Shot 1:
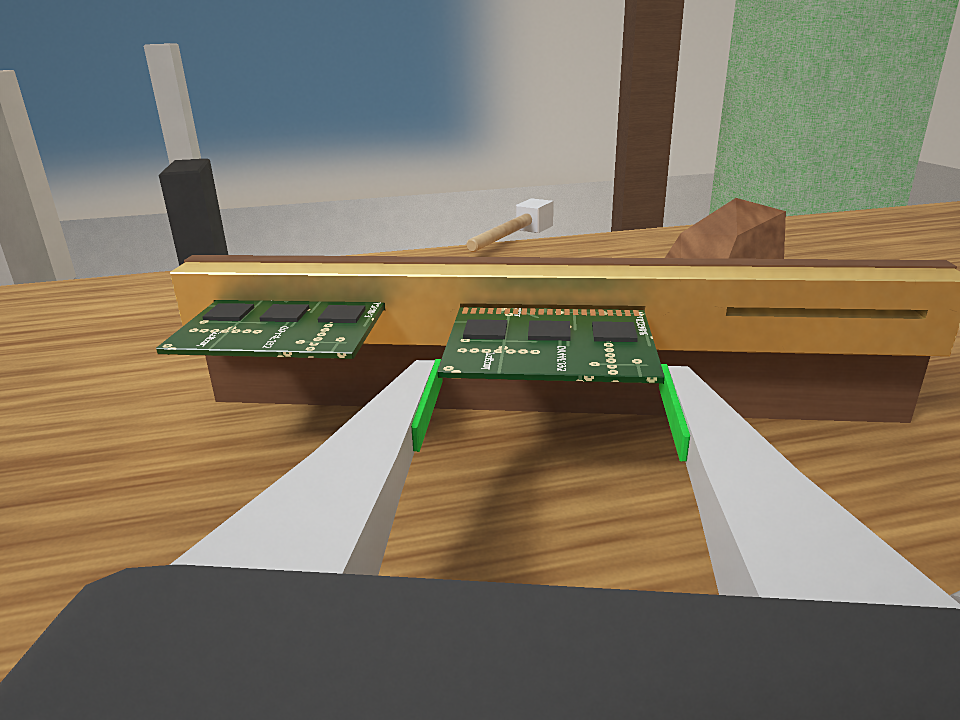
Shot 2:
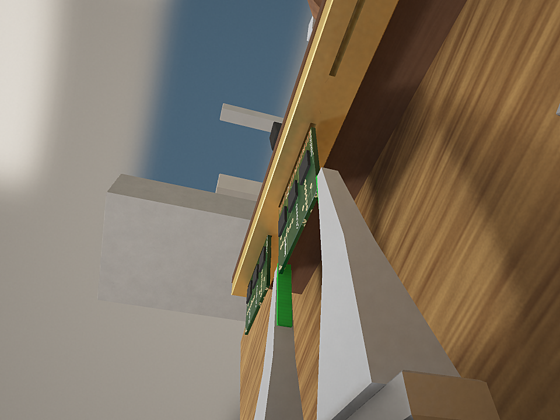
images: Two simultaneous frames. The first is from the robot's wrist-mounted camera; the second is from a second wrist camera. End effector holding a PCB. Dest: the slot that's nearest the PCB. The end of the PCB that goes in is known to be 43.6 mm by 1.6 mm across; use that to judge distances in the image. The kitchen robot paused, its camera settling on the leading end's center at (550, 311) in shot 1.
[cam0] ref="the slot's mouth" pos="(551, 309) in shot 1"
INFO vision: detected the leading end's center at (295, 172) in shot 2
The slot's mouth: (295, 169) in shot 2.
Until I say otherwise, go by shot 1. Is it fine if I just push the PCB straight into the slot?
Yes. It's lined up and straight, so guide it straight in.
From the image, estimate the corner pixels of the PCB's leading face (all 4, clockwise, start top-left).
(460, 307), (642, 309), (642, 316), (461, 313)
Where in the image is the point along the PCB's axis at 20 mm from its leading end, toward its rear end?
(549, 346)
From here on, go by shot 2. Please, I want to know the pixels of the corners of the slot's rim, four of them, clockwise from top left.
(310, 122), (316, 124), (283, 208), (278, 207)
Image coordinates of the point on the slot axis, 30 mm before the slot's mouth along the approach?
(297, 223)
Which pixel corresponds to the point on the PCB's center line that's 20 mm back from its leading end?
(296, 207)
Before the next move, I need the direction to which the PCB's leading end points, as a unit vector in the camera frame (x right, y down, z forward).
[0.00, -0.70, 0.72]
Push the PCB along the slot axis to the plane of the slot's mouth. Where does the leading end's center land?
(295, 169)
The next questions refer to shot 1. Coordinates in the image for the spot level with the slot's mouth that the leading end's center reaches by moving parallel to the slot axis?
(550, 308)
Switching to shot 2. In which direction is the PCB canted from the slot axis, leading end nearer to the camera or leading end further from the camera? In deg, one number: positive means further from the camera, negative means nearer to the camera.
0
